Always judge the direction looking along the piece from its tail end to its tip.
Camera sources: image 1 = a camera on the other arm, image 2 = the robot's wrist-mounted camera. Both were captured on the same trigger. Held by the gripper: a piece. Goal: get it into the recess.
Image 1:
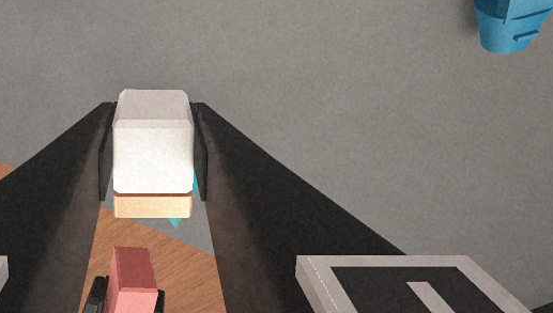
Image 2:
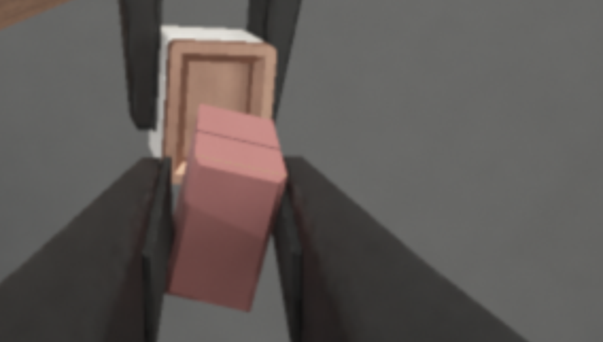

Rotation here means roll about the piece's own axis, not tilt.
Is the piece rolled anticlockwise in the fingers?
no
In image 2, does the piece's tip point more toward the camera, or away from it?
away
